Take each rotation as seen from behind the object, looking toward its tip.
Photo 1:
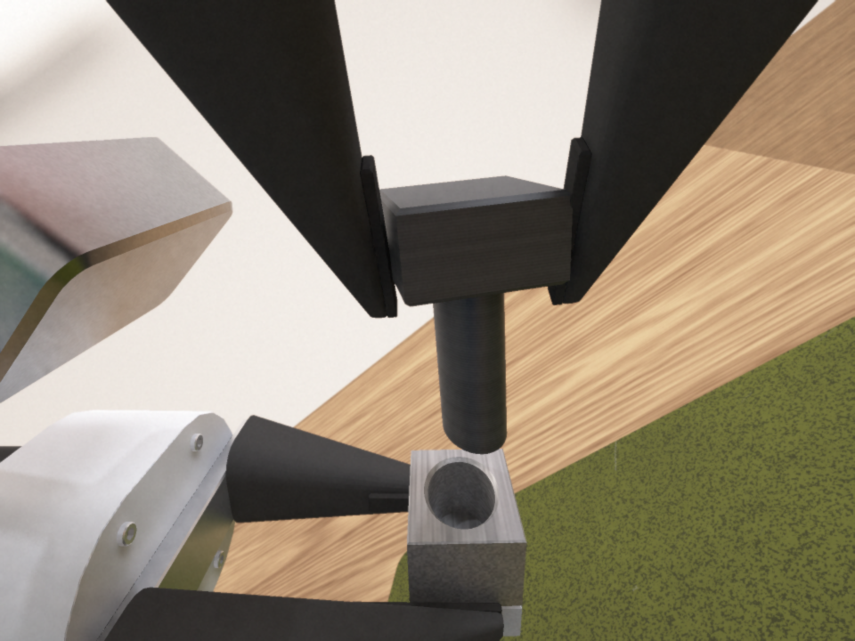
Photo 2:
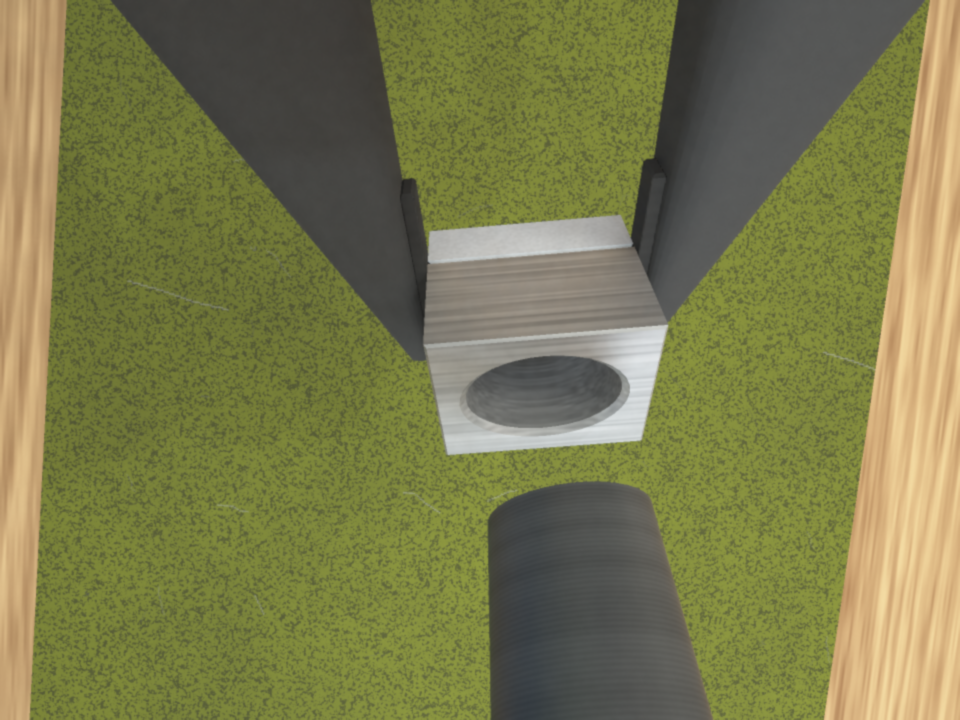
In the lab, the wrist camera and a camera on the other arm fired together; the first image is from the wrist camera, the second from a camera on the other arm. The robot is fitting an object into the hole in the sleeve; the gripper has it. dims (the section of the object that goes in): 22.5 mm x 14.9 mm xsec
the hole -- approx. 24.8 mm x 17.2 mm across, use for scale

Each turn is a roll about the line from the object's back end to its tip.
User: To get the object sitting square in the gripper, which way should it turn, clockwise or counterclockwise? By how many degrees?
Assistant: clockwise, 12°
